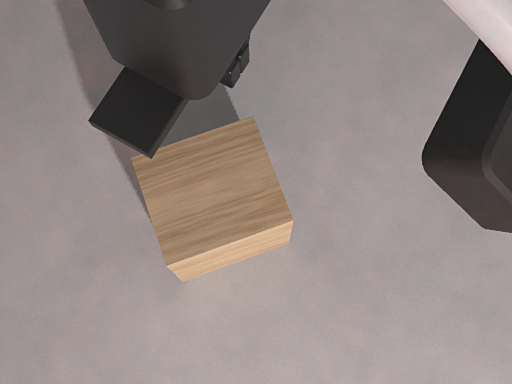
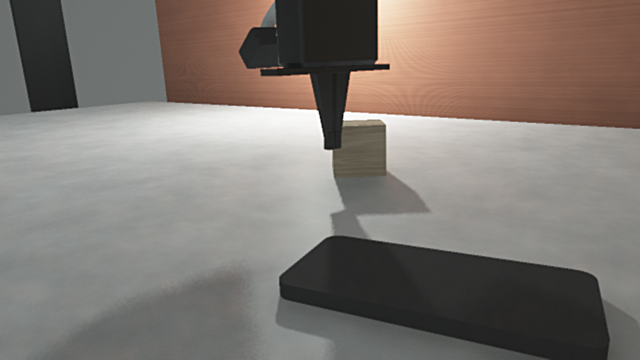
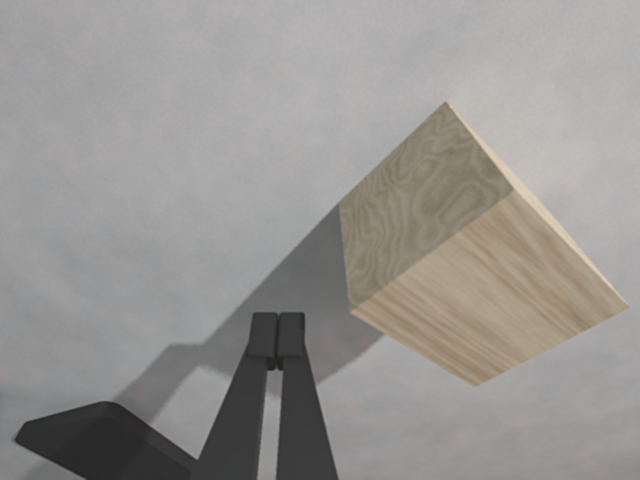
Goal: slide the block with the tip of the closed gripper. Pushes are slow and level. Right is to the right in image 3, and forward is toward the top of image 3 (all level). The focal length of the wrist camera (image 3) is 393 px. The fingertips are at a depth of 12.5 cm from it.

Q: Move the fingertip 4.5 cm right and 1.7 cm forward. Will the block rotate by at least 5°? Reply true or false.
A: false

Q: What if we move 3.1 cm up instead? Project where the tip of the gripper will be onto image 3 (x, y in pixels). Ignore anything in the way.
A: (271, 414)

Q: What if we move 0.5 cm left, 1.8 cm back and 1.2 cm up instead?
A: (264, 386)
